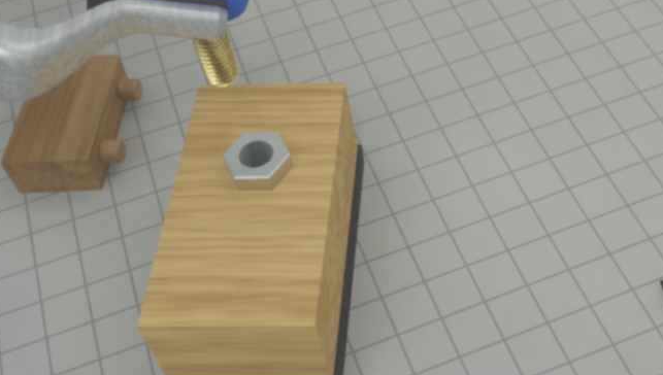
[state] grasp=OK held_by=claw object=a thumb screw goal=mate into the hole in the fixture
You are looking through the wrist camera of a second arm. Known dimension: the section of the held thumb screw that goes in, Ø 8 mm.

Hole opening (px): (256, 154)
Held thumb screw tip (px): (223, 76)
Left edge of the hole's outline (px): (238, 159)
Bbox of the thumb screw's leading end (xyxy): [206, 64, 239, 87]
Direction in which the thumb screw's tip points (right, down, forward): [0.07, 0.64, 0.76]
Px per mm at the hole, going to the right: 4.1

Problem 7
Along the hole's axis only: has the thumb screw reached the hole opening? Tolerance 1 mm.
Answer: No
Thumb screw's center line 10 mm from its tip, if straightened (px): (212, 45)
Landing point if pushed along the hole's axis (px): (242, 135)

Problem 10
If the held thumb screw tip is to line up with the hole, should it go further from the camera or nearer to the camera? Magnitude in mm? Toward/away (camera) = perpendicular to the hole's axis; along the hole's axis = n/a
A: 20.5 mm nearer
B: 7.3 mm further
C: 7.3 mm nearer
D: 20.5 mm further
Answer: C

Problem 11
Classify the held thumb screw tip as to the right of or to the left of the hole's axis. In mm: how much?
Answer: Left, 1.8 mm
